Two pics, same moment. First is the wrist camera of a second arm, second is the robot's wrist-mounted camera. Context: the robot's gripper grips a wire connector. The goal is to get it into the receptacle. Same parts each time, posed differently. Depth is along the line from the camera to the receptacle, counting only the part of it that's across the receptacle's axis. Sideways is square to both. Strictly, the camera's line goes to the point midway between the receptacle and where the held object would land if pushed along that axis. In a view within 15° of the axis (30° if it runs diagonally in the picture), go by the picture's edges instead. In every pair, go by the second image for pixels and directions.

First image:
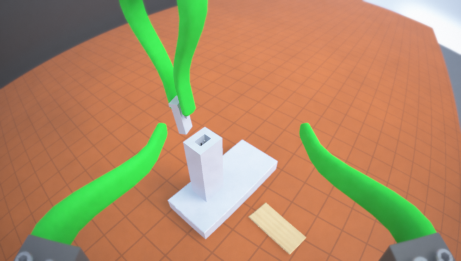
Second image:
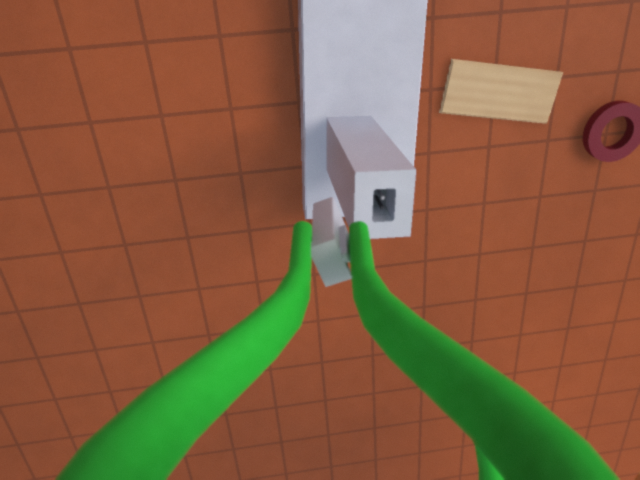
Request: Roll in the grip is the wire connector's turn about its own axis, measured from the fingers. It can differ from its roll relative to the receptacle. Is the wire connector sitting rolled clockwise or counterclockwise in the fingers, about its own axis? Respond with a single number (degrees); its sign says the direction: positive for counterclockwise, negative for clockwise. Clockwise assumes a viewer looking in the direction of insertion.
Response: 21
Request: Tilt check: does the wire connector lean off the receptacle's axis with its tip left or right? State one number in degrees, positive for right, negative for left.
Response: 7
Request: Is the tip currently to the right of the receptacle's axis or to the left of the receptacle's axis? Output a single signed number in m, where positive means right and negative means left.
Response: -0.0123
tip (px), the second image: (329, 214)

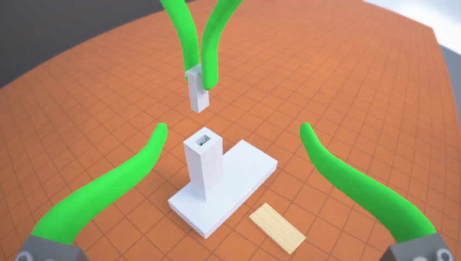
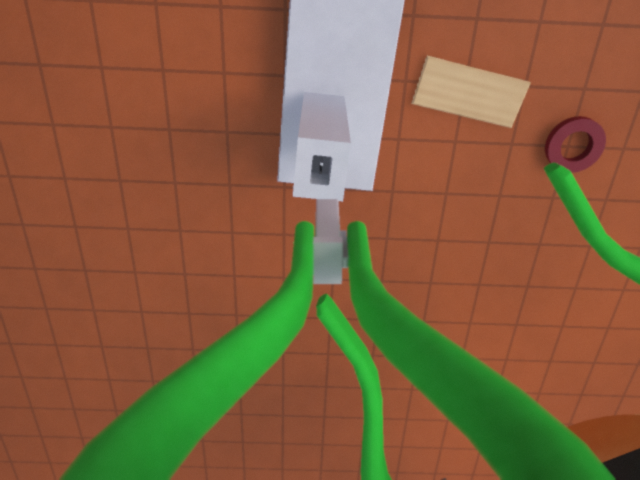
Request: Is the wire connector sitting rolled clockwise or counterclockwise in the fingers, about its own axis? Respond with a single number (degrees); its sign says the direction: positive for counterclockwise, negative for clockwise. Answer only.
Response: 0
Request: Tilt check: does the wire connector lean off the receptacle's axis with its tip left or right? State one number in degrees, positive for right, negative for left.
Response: 0
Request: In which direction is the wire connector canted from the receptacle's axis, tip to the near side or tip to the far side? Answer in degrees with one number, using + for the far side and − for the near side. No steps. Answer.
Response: 0
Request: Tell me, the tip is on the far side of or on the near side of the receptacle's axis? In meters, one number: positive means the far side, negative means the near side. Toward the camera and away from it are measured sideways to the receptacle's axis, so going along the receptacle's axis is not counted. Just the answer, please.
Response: 0.0010
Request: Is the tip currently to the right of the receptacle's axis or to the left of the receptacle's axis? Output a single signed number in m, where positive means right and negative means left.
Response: 0.0015
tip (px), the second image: (327, 214)

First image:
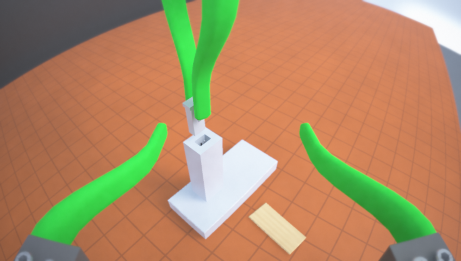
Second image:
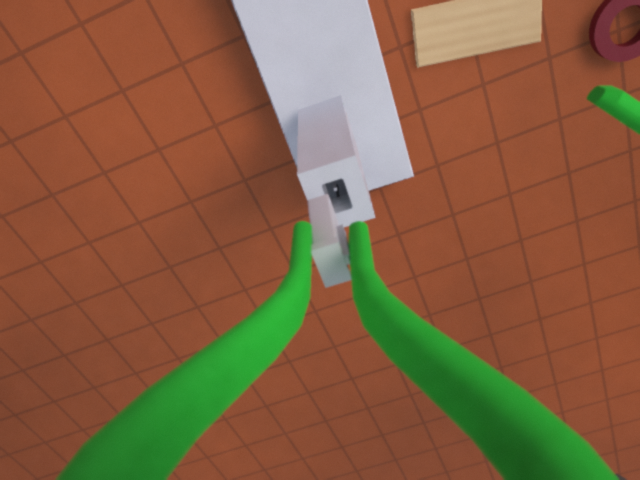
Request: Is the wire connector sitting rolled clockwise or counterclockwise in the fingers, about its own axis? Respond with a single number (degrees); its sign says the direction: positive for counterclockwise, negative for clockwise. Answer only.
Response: 18
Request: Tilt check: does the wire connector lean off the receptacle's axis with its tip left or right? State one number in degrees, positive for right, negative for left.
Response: -2
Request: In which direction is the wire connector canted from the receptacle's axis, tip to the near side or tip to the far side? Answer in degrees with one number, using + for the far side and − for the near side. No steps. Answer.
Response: -2
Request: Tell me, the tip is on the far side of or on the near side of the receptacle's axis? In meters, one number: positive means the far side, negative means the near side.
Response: 0.0008
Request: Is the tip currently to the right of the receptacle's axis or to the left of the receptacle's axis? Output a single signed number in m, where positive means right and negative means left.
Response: -0.0037
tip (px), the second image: (322, 210)

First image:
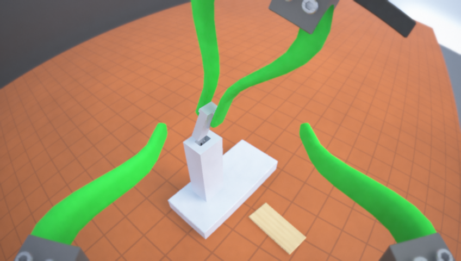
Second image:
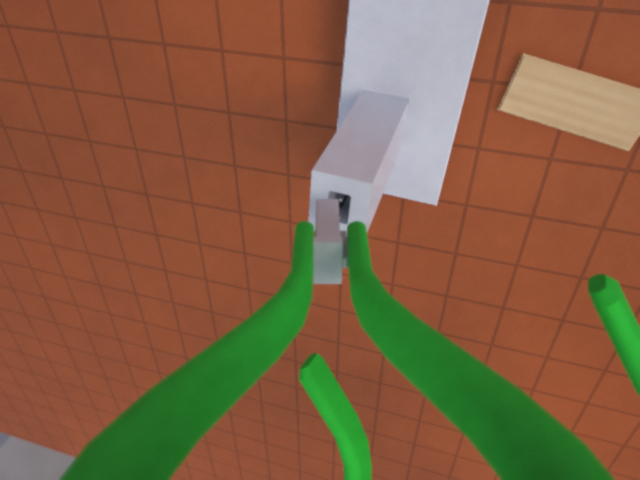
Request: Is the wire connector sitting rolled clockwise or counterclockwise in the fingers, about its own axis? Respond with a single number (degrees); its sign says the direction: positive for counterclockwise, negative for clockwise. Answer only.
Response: 0
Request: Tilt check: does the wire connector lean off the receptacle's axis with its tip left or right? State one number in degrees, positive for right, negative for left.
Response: -13
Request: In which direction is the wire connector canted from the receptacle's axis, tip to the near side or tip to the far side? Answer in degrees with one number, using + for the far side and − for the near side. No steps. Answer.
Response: 14
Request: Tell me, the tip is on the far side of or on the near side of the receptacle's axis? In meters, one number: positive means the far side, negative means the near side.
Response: 0.0010
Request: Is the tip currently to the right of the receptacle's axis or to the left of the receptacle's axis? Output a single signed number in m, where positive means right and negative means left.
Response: -0.0016
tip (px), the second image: (327, 214)
